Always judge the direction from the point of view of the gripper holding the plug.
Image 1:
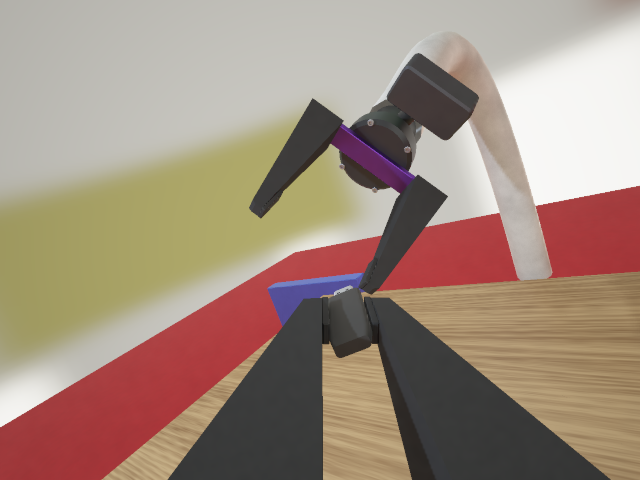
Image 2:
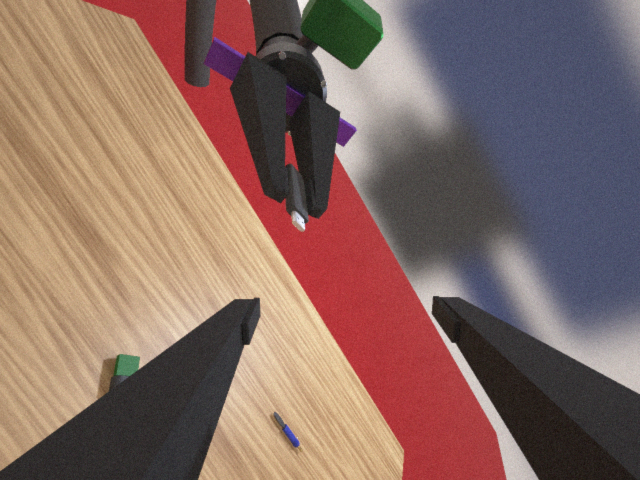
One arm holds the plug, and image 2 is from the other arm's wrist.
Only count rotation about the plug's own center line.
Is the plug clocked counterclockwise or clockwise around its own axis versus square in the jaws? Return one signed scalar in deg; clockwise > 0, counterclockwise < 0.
-23
